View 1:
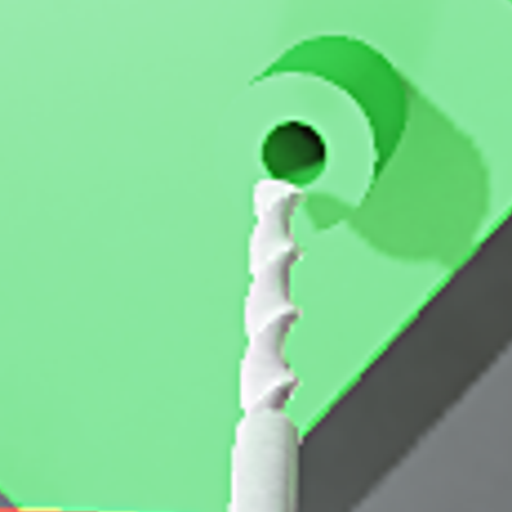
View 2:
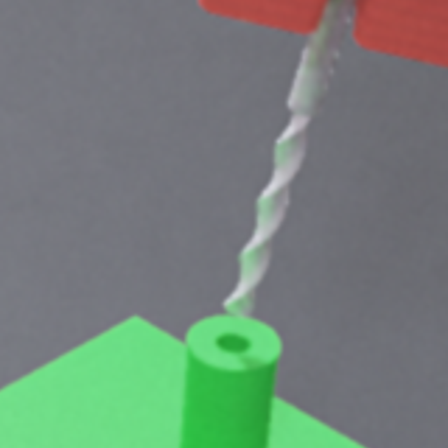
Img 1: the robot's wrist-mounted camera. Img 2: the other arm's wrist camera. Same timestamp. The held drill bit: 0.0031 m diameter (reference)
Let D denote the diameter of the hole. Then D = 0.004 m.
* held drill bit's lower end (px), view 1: (280, 192)
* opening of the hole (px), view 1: (294, 154)
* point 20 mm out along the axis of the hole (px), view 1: (233, 223)
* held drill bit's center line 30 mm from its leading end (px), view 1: (267, 443)
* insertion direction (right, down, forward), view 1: [0.19, -0.22, 0.96]
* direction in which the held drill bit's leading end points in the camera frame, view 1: [0.05, -0.42, 0.91]
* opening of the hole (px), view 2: (233, 342)
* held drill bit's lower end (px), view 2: (237, 311)
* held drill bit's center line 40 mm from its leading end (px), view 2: (332, 20)
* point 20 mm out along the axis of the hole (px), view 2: (248, 186)
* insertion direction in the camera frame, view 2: [-0.02, 0.84, 0.54]
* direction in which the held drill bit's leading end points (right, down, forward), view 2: [-0.14, 0.69, 0.71]
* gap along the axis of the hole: 5.1 mm
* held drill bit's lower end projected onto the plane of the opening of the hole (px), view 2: (233, 349)
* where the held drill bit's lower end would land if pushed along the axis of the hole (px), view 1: (294, 175)

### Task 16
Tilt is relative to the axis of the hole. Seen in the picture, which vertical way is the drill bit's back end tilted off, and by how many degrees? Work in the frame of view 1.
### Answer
Down, 11.8°

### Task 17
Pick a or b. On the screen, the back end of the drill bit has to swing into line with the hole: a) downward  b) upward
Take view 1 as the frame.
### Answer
b

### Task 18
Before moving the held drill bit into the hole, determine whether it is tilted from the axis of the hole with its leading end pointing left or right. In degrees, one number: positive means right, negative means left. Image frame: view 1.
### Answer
-8.3

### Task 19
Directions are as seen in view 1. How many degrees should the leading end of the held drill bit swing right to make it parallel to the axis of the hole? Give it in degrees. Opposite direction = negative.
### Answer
8.3

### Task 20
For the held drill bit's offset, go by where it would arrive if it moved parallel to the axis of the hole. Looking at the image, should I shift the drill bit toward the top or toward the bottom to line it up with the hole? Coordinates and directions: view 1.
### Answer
Shift it toward the top of the image.

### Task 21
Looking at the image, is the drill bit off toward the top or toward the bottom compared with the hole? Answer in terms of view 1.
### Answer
It's off toward the bottom of the image.

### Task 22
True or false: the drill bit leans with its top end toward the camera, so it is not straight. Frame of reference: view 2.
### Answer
True

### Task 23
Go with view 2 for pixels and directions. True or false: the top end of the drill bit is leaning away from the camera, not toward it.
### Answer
False
